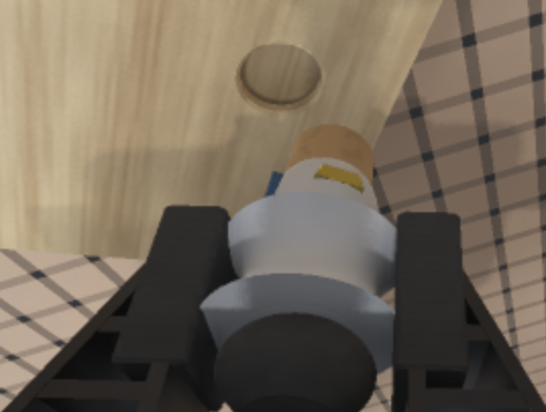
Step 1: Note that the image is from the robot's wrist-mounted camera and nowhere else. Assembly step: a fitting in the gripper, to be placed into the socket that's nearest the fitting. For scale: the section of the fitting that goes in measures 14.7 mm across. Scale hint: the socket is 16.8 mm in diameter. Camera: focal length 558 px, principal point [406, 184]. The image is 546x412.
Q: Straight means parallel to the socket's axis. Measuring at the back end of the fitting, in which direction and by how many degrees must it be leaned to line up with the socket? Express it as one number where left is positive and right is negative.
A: -12.3°
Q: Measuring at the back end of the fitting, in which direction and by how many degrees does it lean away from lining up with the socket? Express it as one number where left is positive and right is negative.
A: +12.3°
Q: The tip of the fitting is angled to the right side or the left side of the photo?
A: It is angled to the right side.
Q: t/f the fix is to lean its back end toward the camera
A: false
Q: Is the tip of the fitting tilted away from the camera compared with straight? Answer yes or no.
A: yes
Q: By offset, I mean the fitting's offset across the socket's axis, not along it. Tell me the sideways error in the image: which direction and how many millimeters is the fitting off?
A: Right, 7.9 mm
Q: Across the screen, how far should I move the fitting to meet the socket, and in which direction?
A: 7.9 mm to the left
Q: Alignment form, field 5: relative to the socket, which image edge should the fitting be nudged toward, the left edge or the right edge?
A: Left edge
